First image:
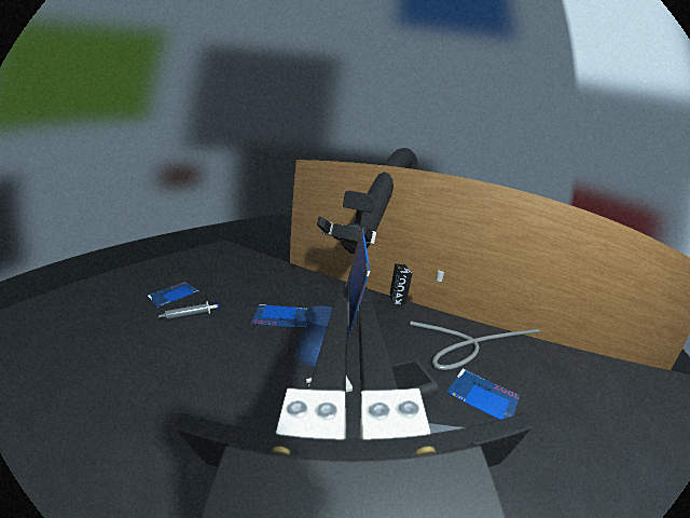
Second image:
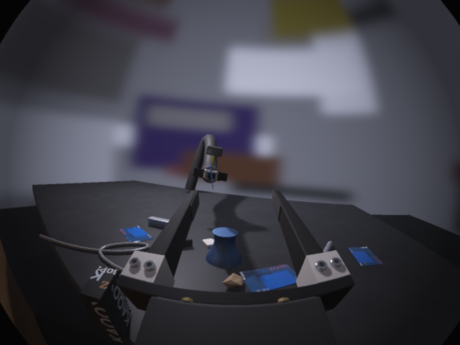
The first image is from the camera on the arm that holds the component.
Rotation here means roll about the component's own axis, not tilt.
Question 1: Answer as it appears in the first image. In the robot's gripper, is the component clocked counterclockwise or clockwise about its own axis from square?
clockwise
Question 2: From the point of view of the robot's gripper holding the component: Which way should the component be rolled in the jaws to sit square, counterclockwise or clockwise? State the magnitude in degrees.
15° counterclockwise
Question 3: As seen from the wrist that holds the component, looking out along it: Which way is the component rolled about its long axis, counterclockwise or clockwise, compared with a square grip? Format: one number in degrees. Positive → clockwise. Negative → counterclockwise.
+15
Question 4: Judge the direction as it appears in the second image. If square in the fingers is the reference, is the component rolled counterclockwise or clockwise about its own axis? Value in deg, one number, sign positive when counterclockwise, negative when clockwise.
+15
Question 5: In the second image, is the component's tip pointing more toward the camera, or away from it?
toward
